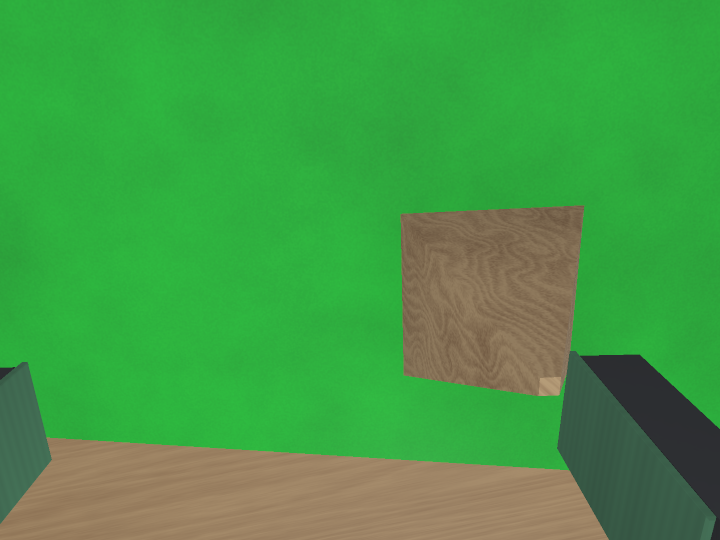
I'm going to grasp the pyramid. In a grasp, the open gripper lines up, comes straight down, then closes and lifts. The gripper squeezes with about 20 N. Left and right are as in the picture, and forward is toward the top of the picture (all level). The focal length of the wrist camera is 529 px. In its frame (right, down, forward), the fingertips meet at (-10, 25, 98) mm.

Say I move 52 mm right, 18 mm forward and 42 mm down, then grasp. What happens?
The fingers miss it, and close on air.

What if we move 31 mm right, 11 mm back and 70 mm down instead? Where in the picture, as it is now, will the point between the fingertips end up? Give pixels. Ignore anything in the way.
(421, 309)

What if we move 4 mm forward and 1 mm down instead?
(302, 387)

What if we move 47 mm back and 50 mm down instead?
(322, 445)
